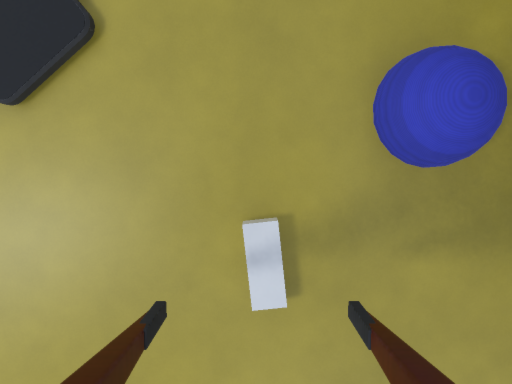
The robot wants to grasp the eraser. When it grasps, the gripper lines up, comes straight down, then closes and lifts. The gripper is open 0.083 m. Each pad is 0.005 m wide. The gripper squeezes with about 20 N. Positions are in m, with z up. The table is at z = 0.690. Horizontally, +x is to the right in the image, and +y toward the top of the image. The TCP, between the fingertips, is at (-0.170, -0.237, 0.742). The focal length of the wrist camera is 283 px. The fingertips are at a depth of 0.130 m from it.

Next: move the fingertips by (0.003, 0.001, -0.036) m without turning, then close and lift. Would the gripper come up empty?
Yes.
